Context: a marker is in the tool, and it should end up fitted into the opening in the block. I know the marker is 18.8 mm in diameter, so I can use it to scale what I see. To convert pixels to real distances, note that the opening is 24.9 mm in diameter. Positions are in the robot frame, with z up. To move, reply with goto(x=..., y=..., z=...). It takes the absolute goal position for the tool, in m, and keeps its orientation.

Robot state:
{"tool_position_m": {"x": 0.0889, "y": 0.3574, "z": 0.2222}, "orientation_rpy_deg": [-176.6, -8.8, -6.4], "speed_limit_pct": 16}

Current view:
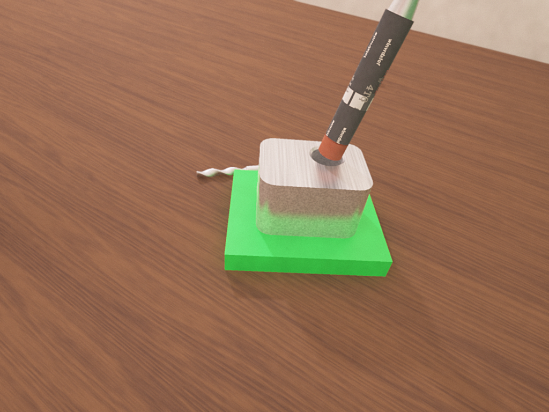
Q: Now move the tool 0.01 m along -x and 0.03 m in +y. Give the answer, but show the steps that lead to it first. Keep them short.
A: Now at {"x": 0.0889, "y": 0.3574, "z": 0.2222}
Move by {"x": -0.0100, "y": 0.0300, "z": 0.0000}
x: 0.0889 - 0.0100 = 0.0789
y: 0.3574 + 0.0300 = 0.3874
z: 0.2222 + 0.0000 = 0.2222
So: goto(x=0.0789, y=0.3874, z=0.2222)
